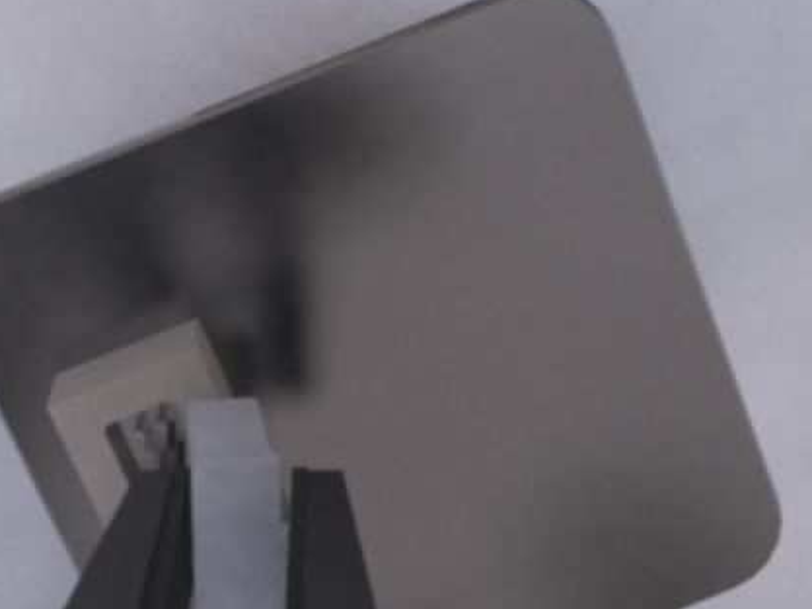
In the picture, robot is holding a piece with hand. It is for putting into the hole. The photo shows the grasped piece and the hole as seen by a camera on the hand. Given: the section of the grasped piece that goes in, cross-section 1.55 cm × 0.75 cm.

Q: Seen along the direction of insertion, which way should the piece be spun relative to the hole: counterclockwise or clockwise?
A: It should be spun counterclockwise.
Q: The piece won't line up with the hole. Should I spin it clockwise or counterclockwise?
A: Spin it 21° counterclockwise.
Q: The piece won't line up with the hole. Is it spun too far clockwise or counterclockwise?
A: It's spun 21° too far clockwise.
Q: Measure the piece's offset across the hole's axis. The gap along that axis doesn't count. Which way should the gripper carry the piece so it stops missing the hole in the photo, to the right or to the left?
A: It should carry it to the left.
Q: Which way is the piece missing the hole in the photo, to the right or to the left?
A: It's missing it to the right.
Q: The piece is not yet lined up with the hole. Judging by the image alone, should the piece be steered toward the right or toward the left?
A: Toward the left
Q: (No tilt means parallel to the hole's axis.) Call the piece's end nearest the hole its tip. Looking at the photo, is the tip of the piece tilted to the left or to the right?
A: To the left.
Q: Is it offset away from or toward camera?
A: Toward
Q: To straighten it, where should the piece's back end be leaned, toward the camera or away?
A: It should be leaned away from the camera.
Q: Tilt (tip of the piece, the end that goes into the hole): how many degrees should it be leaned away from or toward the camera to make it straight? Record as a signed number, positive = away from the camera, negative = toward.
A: -2°
